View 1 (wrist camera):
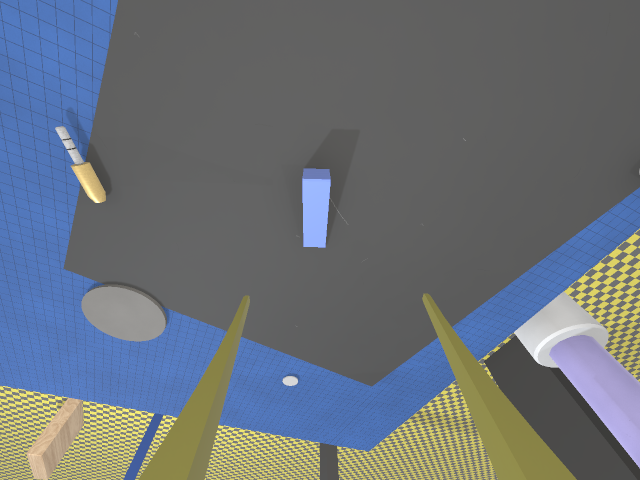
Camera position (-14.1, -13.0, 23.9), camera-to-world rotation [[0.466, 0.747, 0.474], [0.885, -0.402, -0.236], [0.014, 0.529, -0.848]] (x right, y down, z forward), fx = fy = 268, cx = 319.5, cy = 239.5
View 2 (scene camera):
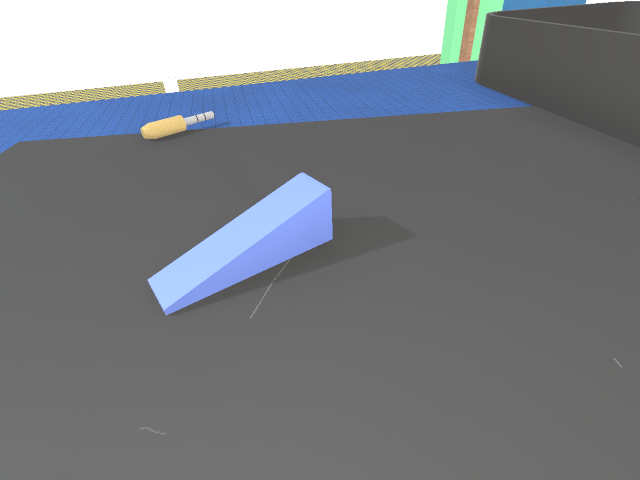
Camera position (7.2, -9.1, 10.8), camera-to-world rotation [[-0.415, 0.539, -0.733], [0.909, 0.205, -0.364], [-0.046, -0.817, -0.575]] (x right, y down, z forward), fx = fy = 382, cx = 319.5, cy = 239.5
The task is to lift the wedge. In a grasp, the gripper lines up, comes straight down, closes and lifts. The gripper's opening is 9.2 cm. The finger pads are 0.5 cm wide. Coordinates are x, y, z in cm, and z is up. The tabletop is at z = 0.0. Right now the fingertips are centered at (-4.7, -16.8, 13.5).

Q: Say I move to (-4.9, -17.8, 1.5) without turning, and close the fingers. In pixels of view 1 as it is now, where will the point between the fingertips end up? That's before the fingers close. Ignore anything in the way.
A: (316, 205)

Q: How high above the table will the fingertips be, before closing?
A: 1.5 cm

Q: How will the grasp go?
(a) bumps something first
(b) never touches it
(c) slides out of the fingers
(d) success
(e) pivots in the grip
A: d
